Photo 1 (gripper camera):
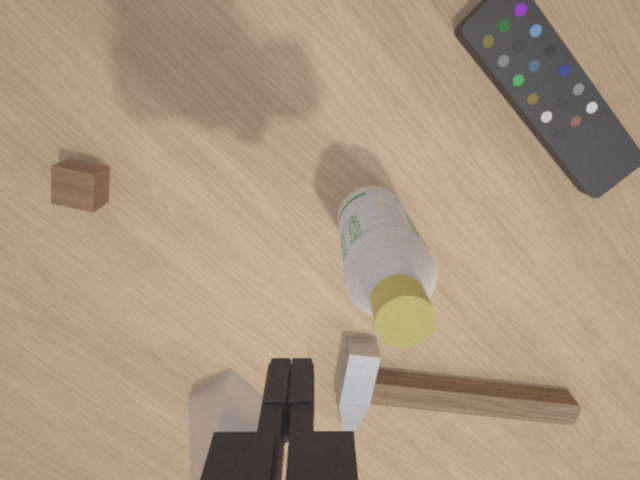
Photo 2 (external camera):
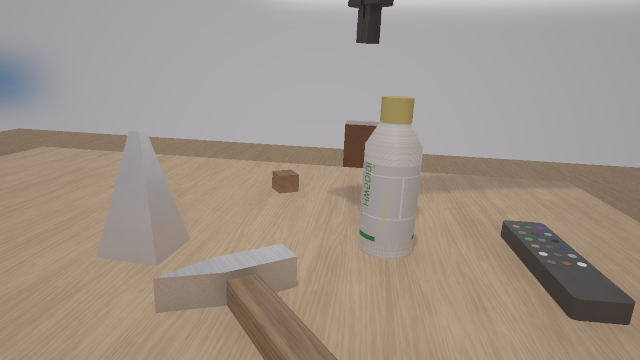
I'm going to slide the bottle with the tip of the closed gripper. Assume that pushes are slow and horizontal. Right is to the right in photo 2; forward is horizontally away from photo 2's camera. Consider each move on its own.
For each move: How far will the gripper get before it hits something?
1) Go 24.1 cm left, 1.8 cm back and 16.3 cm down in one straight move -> About 25.8 cm
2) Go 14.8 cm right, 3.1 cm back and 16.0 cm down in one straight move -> All the way
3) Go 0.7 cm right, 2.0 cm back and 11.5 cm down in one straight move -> About 9.4 cm
